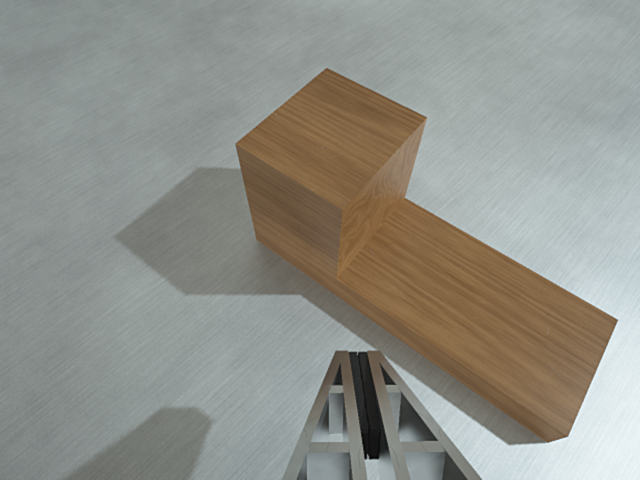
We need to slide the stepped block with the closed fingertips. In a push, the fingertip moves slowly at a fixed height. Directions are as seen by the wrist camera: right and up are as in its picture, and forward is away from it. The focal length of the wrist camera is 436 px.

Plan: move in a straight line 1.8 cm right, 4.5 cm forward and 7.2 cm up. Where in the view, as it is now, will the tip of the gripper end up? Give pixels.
(396, 121)

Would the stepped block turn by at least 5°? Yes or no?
No

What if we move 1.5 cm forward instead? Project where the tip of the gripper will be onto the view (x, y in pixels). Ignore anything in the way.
(352, 348)

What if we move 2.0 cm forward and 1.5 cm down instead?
(351, 395)

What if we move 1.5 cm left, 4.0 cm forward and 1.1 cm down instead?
(303, 362)

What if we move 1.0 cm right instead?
(397, 363)

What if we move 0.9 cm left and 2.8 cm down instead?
(321, 478)

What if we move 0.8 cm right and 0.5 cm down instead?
(390, 384)

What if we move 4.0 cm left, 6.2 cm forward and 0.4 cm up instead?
(240, 307)
